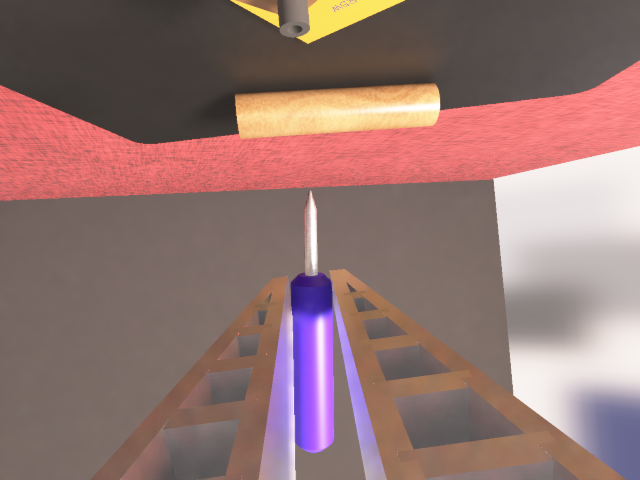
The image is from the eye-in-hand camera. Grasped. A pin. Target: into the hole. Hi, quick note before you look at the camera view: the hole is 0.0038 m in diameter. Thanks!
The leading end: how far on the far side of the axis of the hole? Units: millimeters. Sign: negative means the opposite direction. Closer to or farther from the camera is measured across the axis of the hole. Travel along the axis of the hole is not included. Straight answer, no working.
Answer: 2.8
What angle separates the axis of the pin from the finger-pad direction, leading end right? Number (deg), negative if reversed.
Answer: 6
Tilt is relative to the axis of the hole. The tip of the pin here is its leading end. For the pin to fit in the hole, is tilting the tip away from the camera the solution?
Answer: Yes
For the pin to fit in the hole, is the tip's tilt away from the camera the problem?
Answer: No
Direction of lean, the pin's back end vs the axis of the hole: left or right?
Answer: Left
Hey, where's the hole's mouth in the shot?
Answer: [294, 29]
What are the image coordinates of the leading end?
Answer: [310, 190]
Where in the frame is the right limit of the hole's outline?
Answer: [302, 28]
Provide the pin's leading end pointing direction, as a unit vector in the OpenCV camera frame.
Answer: [-0.01, -0.99, -0.12]
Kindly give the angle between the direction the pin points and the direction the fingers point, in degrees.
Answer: 80
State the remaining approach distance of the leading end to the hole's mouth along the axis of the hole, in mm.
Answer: 38.3 mm
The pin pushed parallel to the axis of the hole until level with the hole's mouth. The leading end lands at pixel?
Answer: [295, 35]
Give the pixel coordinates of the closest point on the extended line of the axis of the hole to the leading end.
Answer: [309, 188]
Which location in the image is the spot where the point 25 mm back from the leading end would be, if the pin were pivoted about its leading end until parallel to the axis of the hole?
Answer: [319, 291]
